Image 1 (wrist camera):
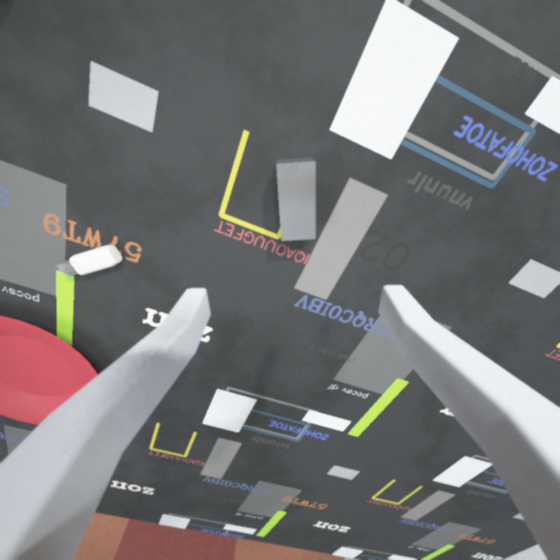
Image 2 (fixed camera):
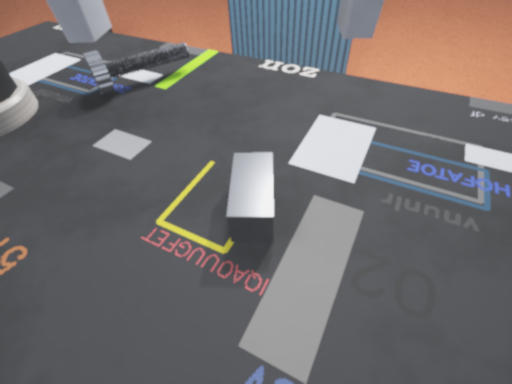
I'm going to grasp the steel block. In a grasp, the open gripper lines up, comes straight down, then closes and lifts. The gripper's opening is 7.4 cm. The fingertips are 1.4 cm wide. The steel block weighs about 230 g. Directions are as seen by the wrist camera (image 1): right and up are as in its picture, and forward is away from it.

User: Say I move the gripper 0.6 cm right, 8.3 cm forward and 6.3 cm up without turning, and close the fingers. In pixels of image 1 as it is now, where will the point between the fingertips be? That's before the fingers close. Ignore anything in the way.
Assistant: (295, 207)

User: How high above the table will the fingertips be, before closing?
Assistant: 0.6 cm

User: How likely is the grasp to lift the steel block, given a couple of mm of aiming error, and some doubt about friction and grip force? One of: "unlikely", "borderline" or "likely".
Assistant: likely

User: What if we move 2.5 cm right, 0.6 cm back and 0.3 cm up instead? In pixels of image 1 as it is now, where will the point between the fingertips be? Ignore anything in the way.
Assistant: (356, 294)

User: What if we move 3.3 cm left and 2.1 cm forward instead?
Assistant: (226, 298)

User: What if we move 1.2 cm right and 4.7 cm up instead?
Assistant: (321, 192)

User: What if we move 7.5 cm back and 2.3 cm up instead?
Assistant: (318, 193)

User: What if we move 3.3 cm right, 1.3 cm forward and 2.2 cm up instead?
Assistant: (361, 253)

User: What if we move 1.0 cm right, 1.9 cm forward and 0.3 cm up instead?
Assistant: (311, 292)

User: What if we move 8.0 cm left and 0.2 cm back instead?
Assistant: (104, 301)
